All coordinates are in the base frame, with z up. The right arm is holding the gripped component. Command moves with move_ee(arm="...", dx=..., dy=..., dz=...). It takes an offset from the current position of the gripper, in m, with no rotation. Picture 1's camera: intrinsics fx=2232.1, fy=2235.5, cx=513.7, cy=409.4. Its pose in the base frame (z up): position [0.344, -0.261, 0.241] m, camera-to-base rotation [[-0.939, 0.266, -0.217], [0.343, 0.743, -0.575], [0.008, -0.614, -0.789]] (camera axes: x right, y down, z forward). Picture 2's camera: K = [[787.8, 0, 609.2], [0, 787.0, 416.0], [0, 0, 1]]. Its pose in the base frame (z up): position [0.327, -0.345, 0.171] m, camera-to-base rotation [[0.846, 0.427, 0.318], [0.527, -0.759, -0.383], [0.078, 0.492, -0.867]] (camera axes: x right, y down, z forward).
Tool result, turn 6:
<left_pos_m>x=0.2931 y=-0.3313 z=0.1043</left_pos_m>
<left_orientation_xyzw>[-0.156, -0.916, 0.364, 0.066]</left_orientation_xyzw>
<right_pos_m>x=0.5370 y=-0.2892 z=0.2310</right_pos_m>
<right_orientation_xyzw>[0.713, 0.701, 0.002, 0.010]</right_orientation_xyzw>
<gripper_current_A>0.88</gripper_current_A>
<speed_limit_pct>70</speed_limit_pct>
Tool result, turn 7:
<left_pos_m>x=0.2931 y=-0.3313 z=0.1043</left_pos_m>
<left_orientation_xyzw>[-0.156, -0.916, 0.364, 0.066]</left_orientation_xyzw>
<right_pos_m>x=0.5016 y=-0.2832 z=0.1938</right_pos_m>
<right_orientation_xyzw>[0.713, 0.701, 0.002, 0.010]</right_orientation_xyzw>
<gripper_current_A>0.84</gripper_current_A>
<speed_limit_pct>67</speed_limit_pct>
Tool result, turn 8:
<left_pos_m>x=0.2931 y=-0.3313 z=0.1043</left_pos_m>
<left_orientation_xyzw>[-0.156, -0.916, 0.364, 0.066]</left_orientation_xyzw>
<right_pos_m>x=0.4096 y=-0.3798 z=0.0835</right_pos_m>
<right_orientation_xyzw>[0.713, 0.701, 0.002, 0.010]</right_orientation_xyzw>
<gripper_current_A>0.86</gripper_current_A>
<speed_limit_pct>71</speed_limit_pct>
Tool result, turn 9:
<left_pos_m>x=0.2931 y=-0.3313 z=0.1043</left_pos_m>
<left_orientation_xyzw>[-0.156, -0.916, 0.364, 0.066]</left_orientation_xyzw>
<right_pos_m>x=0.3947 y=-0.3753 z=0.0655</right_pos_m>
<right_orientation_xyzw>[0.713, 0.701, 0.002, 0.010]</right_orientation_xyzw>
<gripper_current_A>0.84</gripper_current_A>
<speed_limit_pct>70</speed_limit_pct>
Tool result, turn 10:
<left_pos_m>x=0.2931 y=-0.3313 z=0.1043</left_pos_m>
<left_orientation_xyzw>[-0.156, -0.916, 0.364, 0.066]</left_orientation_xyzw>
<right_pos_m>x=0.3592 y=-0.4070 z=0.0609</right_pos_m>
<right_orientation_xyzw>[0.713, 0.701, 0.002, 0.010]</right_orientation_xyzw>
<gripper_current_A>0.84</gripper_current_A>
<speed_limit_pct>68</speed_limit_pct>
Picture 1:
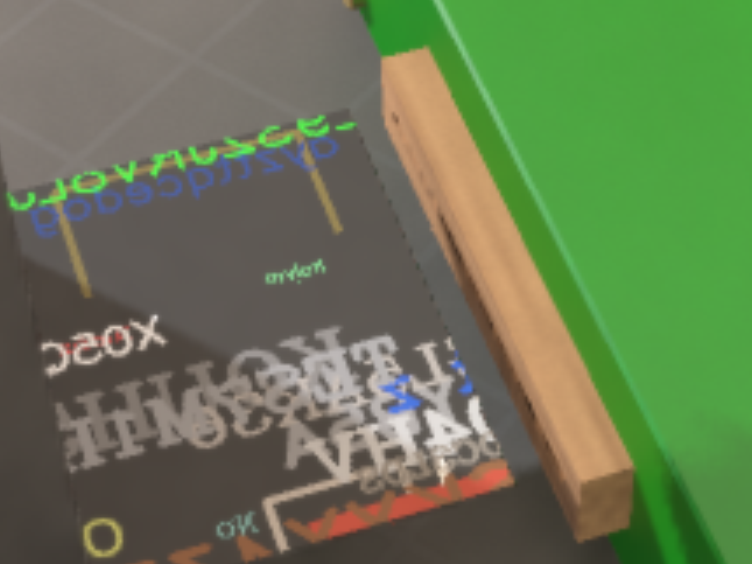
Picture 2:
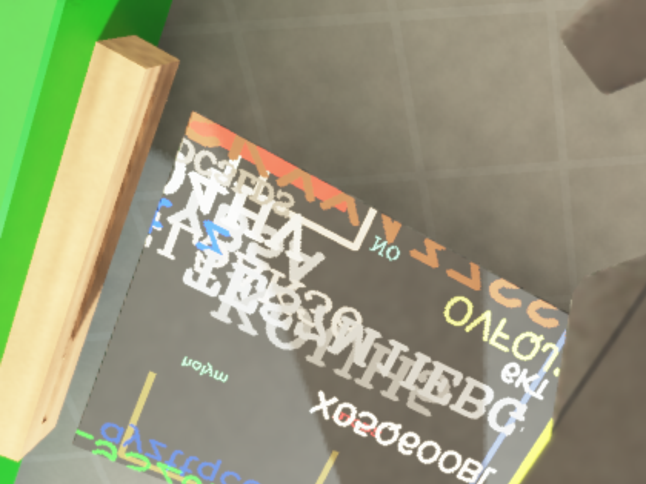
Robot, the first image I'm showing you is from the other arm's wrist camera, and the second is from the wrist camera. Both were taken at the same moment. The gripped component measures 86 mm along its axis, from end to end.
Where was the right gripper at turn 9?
x=0.3947 y=-0.3753 z=0.0655
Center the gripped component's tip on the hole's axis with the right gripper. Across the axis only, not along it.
move_ee(arm="right", dx=0.0000, dy=-0.0031, dz=-0.0057)
